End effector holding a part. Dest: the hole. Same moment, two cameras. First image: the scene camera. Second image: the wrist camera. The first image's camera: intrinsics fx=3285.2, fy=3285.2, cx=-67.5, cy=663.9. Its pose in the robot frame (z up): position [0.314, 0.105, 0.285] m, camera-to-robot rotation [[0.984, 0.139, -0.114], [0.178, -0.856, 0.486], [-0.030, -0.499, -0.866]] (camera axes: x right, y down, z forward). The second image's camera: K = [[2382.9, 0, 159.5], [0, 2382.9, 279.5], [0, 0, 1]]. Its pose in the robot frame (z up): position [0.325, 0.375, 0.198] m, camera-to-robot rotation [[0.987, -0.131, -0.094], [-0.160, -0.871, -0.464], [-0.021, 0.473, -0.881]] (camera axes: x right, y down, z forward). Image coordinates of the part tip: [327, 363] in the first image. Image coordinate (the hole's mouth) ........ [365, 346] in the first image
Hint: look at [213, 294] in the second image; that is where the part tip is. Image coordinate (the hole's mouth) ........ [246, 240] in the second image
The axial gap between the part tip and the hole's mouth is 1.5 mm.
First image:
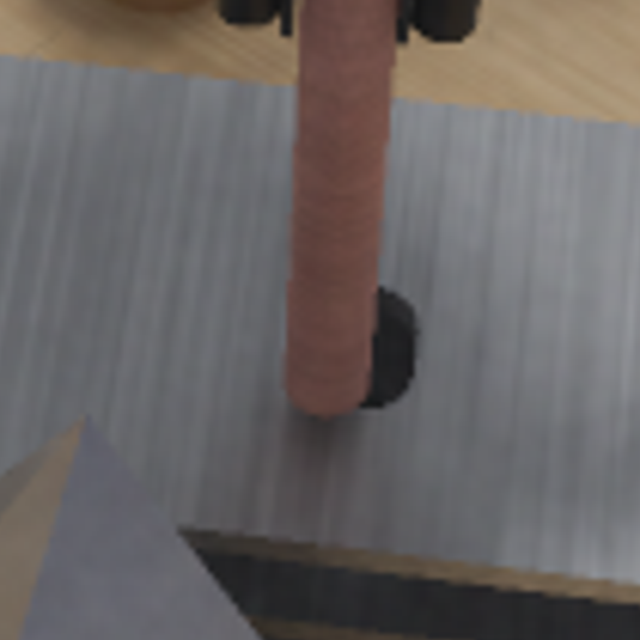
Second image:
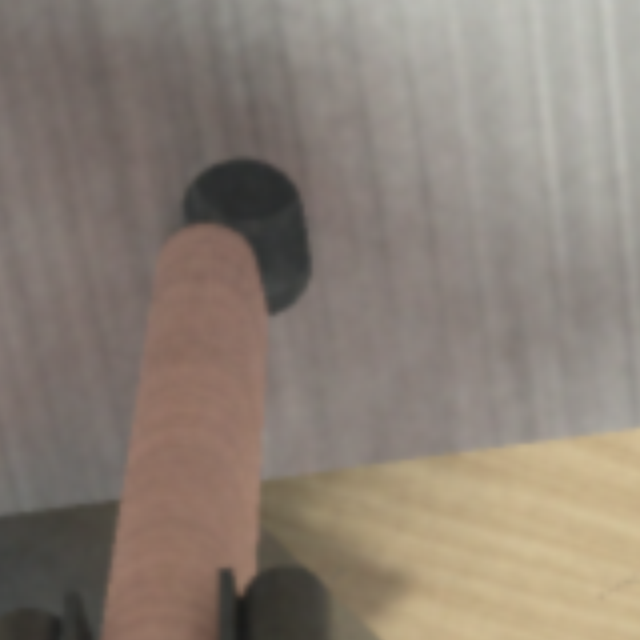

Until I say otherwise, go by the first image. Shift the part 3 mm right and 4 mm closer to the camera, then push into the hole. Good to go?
Not yet. That move goes the wrong way. Tilt the part's tail end 2° right, pivoting on its leading end. Roll it 2° clockwise, as seen from its tail end. Shift the part 3 mm right and 4 mm farther from the camera. Then guide it straight in.
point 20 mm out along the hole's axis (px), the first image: [384, 216]
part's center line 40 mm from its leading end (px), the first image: [346, 71]
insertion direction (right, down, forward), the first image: [0.03, 0.50, 0.87]
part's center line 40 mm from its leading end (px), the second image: [185, 575]
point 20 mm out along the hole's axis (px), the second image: [249, 367]
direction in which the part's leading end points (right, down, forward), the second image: [0.07, -0.45, 0.89]
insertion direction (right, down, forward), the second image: [0.02, -0.47, 0.88]
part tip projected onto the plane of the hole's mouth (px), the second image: [213, 284]
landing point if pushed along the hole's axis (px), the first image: [326, 373]

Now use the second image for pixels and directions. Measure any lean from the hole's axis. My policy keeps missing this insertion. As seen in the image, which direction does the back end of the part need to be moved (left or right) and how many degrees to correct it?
Right, 2 degrees

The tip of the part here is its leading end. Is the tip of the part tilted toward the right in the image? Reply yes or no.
yes
